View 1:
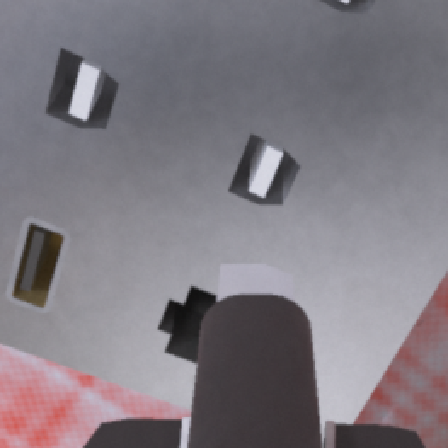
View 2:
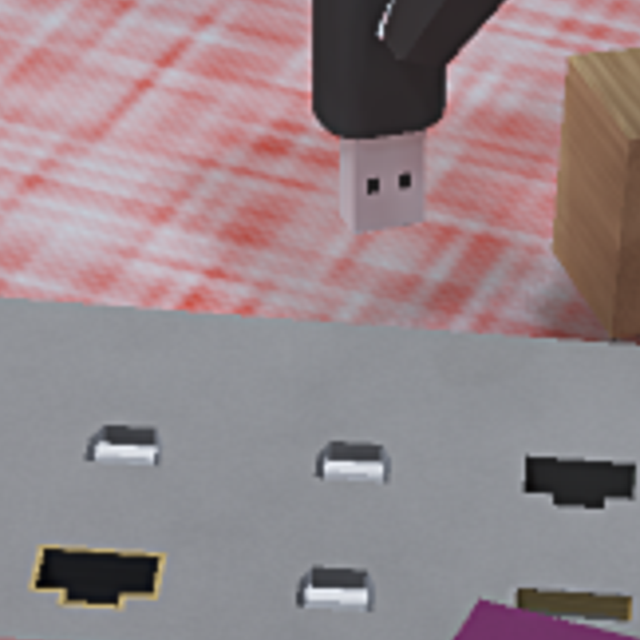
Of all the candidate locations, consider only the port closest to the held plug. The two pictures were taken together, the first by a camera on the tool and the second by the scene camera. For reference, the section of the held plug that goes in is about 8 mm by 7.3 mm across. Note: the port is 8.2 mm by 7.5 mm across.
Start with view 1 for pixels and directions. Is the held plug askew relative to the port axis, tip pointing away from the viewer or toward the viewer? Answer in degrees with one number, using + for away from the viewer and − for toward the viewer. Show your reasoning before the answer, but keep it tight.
If it were straight, the held plug would be seen about 29° from end-on
It's seen about 27° from end-on
Its rear end leans 29 - 27 = 2° toward the viewer, so its tip points away from the viewer
Final answer: 2
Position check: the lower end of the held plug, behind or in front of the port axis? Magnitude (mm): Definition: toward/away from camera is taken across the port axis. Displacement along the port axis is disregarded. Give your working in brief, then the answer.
View 1: tip at (257, 299), port at (265, 174)
View 2: tip at (377, 214), port at (354, 461)
Let g be the gap along the axis, d the offset away from view 1's camera, and s the offset to the right in view 1
s ≈ -0.3 mm
In view 1 it looks 12.1 mm out along the axis: 0.36 g + 0.93 d = 12.1
In view 2 it looks 26.5 mm out along the axis: 0.84 g + 0.17 d + 0.52 s = 26.5
Solving: g = 31.6 mm, d = 0.8 mm
Final answer: Behind, 0.8 mm
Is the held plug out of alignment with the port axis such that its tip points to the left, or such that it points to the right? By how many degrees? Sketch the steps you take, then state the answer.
Tip at (257, 299)
20 mm back along its center line: (256, 406)
If it were straight, that would be at (251, 413)
The difference has a component of 4.3 px to the right
At about 11.66 px/mm, that's 4.3 / 11.66 = 0.4 mm
Its rear end leans asin(0.4 / 20) = 1° that way, so its tip points to the left
Final answer: Left, 1 degree
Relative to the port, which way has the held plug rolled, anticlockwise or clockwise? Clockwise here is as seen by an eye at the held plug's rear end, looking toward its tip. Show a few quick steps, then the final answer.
Across its tip, its midline runs from (222, 299) to (292, 299)
Matched to the port, that would run from (224, 286) to (289, 311)
So it's rolled about 23° anticlockwise
Final answer: Anticlockwise
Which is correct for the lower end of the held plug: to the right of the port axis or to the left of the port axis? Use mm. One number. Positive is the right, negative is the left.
-0.3
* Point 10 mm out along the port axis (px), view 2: (358, 384)
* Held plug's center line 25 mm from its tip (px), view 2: (380, 5)
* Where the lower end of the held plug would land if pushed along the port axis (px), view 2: (362, 462)
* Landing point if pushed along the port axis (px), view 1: (263, 181)
